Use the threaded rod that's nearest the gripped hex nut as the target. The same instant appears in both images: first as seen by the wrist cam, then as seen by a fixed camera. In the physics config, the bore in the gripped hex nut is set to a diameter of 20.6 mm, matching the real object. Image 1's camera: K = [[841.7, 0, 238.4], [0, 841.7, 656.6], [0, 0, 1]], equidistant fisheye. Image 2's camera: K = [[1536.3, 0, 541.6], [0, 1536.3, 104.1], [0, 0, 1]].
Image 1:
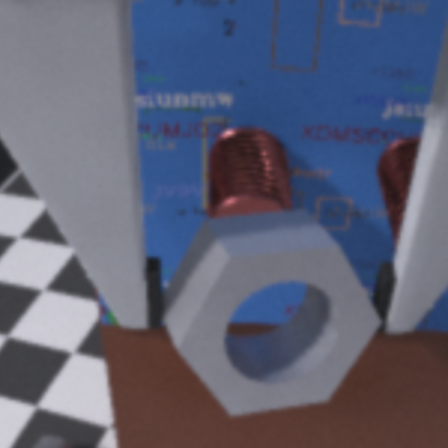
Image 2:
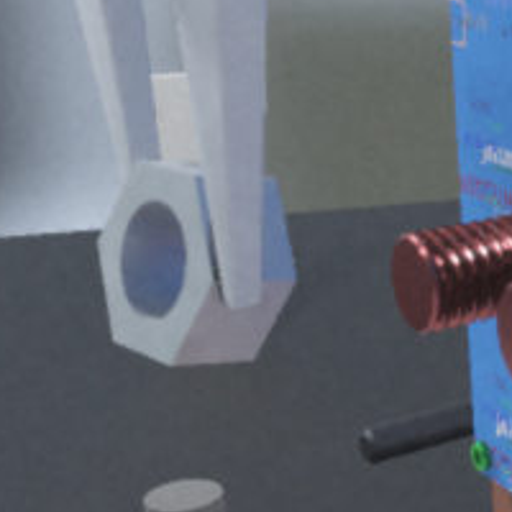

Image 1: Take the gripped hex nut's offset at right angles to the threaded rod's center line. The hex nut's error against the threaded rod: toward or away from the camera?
Toward
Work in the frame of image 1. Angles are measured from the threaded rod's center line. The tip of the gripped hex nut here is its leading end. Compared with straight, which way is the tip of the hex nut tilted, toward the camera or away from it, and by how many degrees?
Away from the camera, 12°
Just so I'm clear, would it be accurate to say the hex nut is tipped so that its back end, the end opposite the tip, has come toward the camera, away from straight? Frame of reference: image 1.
Yes
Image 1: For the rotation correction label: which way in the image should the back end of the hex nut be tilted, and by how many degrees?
Left, 15°
